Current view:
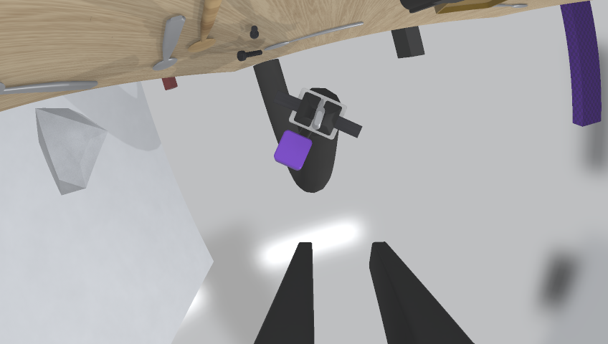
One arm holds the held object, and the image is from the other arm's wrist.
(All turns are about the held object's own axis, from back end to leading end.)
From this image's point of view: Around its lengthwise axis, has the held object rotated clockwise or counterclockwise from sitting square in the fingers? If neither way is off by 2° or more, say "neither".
Counterclockwise
